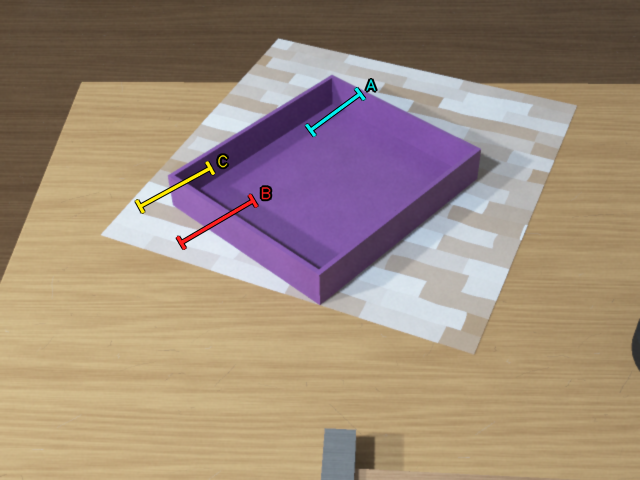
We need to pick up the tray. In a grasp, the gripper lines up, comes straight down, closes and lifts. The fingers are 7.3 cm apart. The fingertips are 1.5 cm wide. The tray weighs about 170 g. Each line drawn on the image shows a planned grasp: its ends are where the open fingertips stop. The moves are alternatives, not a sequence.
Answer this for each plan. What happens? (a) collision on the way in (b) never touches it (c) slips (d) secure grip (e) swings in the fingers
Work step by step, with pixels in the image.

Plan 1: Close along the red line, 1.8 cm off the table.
Open fingertips: (181, 242) and (253, 200)
Way in: clear.
The fingers overlap it by 1.5 cm from their tips.
Width at the pads: 0.4 cm
Once gripped, the pads press on it head-on.
Weight: about 170 g
Center of mass: (326, 183), 10.2 cm horizontally from the middle of where it's gripped
The pads can hold that.
Answer: d

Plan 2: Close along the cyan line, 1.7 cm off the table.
Open fingertips: (310, 130) and (360, 93)
Way in: clear.
The fingers overlap it by 1.6 cm from their tips.
Width at the pads: 0.3 cm
Once gripped, the pads press on it head-on.
Weight: about 170 g
Center of mass: (326, 183), 11.5 cm horizontally from the middle of where it's gripped
The pads can hold that.
Answer: d
